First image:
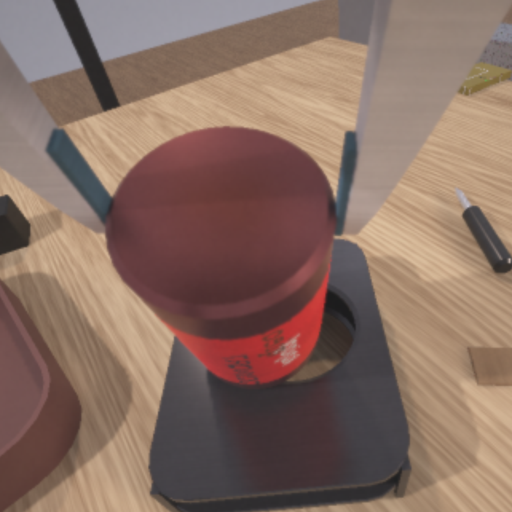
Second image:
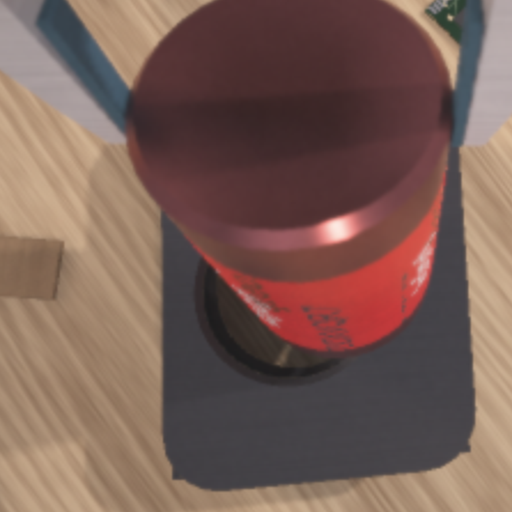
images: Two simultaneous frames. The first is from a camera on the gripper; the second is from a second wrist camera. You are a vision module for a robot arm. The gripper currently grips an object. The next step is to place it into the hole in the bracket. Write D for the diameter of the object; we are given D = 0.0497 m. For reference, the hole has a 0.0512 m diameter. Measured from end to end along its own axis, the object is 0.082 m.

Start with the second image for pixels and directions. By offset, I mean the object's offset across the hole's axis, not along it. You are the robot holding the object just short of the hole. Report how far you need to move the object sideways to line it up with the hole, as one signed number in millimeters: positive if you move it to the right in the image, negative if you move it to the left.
-14.1 mm
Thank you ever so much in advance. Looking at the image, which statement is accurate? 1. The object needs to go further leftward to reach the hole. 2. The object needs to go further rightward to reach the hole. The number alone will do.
1
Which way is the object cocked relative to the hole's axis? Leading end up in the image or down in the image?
Down
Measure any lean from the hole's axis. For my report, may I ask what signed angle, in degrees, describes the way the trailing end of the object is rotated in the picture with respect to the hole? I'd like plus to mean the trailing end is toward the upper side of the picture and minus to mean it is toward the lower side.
+19°
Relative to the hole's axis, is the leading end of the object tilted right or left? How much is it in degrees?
5° right
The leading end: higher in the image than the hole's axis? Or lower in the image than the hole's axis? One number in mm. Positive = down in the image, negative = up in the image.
-5.7
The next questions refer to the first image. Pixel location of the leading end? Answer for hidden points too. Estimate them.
(257, 326)
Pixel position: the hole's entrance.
(294, 325)
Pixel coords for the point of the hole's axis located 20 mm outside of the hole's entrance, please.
(289, 293)
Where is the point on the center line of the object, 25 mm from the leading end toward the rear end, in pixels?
(250, 303)
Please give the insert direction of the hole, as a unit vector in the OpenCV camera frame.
[0.09, 0.70, 0.71]
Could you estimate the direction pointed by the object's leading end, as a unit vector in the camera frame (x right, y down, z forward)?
[-0.01, 0.43, 0.90]
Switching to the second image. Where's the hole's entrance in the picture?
(292, 289)
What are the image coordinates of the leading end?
(341, 269)
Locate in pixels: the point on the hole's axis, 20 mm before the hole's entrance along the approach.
(285, 291)
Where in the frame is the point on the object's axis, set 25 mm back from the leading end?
(331, 235)
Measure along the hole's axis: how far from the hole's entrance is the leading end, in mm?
7.9 mm
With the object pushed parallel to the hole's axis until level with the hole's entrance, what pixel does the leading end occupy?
(341, 269)
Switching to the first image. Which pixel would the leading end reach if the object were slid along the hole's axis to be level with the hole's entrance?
(261, 338)
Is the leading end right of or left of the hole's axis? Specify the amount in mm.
15.0 mm left
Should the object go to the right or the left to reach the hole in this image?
The right
